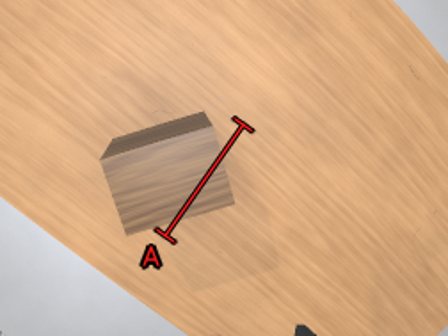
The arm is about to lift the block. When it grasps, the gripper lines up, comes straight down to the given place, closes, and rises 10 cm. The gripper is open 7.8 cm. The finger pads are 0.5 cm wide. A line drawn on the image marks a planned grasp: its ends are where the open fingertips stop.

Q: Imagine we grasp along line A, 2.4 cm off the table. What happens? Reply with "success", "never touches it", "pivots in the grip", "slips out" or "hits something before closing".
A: slips out
